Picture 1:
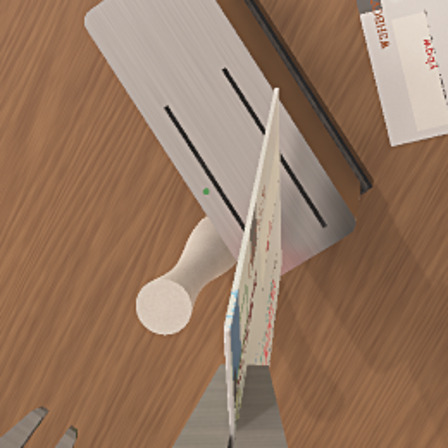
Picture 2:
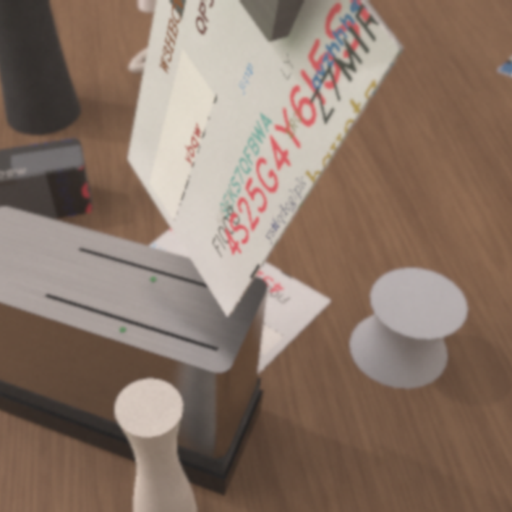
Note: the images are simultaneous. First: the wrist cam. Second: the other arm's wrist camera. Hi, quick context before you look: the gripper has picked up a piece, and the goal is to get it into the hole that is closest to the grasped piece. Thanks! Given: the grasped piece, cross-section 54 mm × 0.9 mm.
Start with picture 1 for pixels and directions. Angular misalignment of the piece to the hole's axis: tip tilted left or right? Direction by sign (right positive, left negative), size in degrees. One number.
-4
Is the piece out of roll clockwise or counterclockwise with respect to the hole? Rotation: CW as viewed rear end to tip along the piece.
clockwise
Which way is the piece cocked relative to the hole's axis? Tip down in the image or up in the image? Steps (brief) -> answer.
Tip at (278, 180)
50 mm back along its center line: (258, 308)
If it were straight, that would be at (239, 230)
The difference has a component of 82.4 px down in the image
At about 4.92 px/mm, that's 82.4 / 4.92 = 16.7 mm
Its rear end leans asin(16.7 / 50) = 20° that way, so its tip points up in the image
Final answer: up
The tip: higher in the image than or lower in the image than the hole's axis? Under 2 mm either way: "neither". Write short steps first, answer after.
Tip at (278, 180), hole at (274, 148)
Gap along the axis ≈ 17.0 mm
Pushed straight in, it lands at (287, 169)
Its miss has a component of 21.1 px down in the image
Scale that way ≈ 3.42 px/mm
Offset = 21.1 / 3.42 = 6.2 mm
Final answer: lower
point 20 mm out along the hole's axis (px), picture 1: (262, 159)
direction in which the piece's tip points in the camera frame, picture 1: [0.02, -0.42, 0.91]
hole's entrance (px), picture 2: (158, 271)
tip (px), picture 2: (177, 235)
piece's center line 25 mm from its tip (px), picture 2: (198, 177)
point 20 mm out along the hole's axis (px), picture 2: (153, 220)
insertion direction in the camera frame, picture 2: [0.05, 0.54, 0.84]
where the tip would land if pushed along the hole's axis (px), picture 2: (179, 278)
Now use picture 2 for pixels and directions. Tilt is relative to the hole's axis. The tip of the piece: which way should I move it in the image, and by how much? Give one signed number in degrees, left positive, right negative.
-13°
